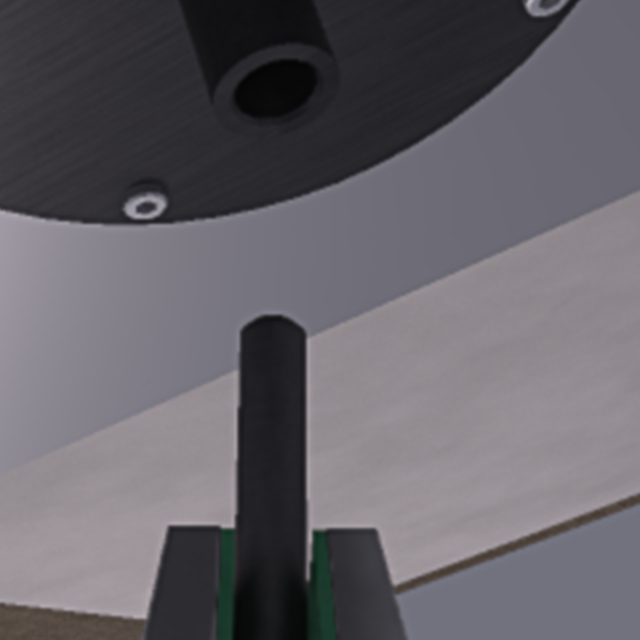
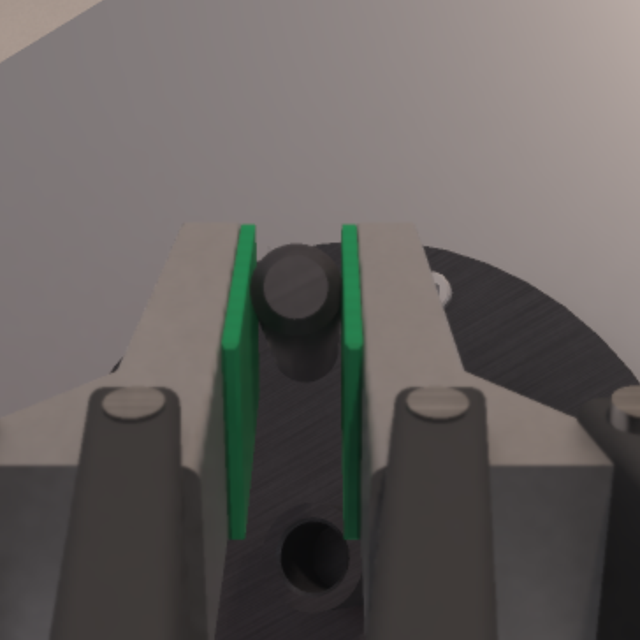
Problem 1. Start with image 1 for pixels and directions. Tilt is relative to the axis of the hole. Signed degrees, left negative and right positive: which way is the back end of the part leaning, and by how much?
-15°
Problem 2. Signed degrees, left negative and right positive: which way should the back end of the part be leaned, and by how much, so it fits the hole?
+15°
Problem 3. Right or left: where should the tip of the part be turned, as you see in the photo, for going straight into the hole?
left
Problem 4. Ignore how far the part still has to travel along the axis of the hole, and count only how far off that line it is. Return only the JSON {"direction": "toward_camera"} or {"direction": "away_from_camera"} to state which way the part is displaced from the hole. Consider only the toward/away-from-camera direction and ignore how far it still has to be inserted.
{"direction": "away_from_camera"}
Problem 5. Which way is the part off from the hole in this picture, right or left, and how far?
Left, 9.7 mm
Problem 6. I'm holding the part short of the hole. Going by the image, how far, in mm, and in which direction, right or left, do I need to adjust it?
9.7 mm, right
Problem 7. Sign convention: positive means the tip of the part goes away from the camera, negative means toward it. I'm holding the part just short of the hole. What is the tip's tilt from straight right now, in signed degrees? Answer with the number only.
6
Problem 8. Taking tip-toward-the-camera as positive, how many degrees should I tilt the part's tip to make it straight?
6 degrees
